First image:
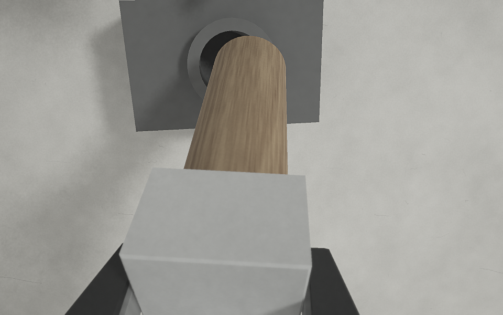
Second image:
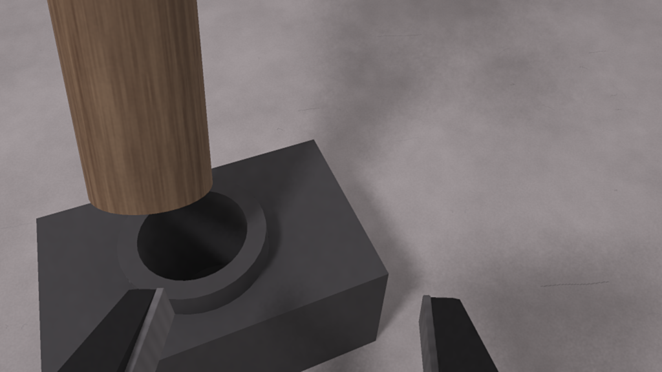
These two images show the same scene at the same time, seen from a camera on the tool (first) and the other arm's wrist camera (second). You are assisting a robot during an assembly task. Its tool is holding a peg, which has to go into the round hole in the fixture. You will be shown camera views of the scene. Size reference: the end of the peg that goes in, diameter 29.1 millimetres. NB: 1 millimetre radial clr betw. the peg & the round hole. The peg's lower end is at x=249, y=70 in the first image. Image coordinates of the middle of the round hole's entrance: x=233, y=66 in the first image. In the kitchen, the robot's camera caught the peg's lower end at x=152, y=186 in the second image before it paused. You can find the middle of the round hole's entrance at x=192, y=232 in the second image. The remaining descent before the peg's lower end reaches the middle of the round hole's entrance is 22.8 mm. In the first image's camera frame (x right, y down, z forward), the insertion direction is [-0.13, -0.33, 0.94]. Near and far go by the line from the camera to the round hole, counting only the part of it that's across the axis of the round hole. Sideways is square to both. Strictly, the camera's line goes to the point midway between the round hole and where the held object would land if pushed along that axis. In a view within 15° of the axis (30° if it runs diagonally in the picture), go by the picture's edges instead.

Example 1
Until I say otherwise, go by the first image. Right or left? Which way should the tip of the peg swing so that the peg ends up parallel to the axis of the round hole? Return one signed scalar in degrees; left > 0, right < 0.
10
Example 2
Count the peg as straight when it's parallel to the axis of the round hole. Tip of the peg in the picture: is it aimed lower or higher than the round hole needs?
higher
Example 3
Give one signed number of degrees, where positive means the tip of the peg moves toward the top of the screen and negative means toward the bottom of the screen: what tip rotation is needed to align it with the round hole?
-22
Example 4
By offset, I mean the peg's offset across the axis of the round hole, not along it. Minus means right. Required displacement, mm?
5.2 mm
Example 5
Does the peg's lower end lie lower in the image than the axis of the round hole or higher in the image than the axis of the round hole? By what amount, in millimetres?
0.0 mm
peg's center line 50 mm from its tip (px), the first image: x=239, y=149
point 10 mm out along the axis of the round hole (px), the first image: x=234, y=68
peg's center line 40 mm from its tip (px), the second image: x=128, y=18
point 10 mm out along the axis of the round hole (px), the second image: x=185, y=211
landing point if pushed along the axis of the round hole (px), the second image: x=174, y=238
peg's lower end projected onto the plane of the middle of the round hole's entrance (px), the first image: x=244, y=66
